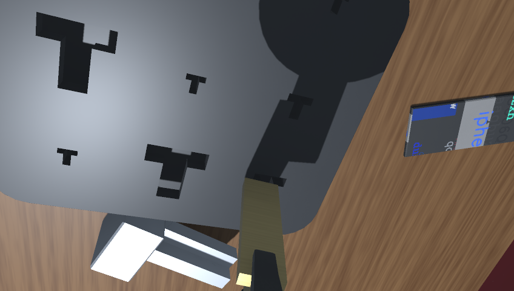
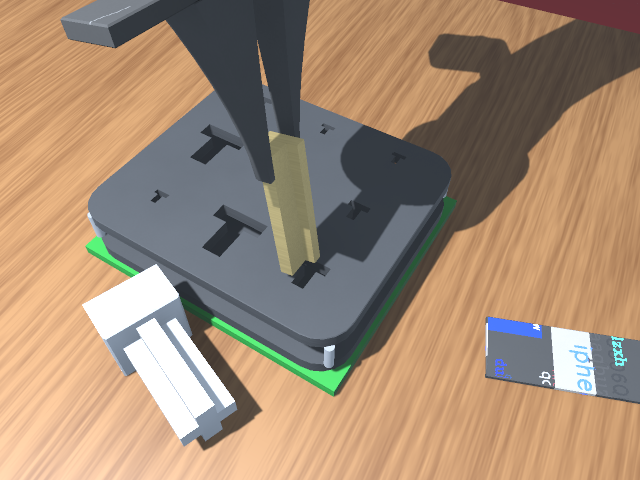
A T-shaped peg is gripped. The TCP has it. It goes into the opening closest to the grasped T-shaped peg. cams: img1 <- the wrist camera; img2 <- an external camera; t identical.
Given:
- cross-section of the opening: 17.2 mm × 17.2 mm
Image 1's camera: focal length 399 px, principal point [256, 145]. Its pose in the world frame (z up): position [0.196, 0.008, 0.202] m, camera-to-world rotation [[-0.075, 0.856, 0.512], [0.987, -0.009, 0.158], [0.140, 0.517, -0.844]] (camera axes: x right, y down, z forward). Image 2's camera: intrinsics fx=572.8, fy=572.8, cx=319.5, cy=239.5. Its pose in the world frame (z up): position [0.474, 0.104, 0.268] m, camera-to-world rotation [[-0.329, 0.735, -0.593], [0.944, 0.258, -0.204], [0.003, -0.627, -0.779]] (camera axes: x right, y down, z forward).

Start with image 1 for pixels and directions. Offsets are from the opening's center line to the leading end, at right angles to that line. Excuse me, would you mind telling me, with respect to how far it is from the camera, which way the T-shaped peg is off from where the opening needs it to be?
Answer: Too near the camera
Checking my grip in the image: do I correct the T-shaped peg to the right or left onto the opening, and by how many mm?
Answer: Right, 5.2 mm
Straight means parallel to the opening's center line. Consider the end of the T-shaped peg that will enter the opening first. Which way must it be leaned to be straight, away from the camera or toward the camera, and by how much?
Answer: Toward the camera, 9°
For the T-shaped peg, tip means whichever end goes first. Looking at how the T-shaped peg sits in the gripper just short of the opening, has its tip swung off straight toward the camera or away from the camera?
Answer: Its tip has swung 9° away from the camera.
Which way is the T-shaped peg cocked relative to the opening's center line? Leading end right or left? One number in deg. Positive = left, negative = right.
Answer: -6
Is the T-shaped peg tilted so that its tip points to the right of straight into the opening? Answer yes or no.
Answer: yes
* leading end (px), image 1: [257, 195]
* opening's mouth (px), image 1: [266, 189]
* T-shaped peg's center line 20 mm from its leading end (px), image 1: [257, 218]
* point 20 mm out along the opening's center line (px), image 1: [272, 214]
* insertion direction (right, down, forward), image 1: [-0.14, -0.52, 0.84]
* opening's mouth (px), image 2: [306, 273]
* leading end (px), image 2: [296, 262]
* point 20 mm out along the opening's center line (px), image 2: [306, 248]
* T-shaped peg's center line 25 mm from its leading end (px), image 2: [289, 223]
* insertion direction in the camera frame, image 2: [0.00, 0.63, 0.78]
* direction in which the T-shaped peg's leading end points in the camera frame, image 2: [0.10, 0.74, 0.67]
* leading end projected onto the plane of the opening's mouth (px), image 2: [296, 269]
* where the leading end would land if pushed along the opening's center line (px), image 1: [255, 188]
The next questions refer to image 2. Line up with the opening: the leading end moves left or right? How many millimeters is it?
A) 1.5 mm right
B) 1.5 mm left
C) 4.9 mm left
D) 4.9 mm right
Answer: D
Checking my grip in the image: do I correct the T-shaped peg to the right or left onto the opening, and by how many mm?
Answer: Right, 4.9 mm
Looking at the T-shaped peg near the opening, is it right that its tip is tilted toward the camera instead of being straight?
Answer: Yes
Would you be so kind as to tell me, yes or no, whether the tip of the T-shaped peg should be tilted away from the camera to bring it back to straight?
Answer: Yes
